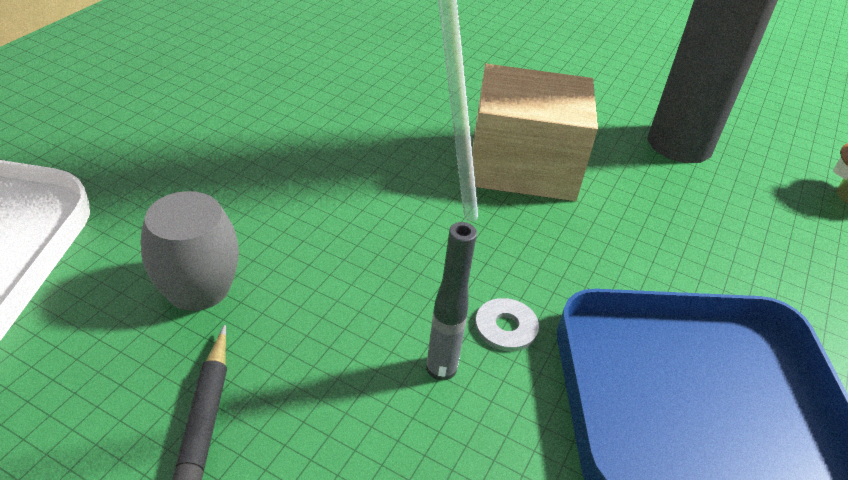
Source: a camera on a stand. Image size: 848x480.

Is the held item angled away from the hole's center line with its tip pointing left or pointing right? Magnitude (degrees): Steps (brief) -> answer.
Tip at (471, 216)
50 mm back along its center line: (460, 124)
If it were straight, that would be at (487, 118)
The difference has a component of 24.8 px left
At about 2.63 px/mm, that's 24.8 / 2.63 = 9.4 mm
Its rear end leans asin(9.4 / 50) = 11° that way, so its tip points right
So: 11 degrees right
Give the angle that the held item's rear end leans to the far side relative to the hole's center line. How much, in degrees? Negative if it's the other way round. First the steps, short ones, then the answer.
If it were straight, the held item would be seen about 49° from end-on
It's seen about 44° from end-on
Its rear end leans 49 - 44 = 5° to the near side, so its tip points to the far side
So: -5
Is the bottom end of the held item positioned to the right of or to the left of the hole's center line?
right
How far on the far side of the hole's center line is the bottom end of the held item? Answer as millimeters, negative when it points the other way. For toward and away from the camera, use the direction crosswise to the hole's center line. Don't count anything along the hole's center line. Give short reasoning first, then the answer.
Tip at (471, 216), hole at (463, 230)
Gap along the axis ≈ 20.9 mm
Pushed straight in, it lands at (465, 251)
Its miss has a component of 19.9 px to the near side
Scale that way ≈ 1.49 px/mm
Offset = 19.9 / 1.49 = 13.4 mm
So: -13.4
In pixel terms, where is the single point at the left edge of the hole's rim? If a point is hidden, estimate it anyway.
(455, 229)
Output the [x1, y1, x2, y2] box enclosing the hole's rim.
[455, 225, 471, 236]
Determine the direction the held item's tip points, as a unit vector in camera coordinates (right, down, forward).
[0.12, 0.67, 0.73]
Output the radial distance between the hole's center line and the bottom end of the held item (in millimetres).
13.6
